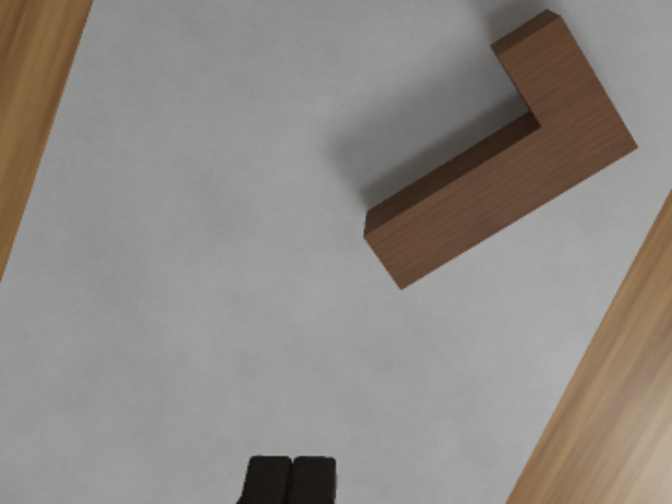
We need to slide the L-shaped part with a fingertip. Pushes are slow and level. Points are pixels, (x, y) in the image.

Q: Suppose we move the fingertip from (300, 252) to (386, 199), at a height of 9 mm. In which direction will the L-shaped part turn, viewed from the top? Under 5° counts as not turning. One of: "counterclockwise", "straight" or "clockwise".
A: straight
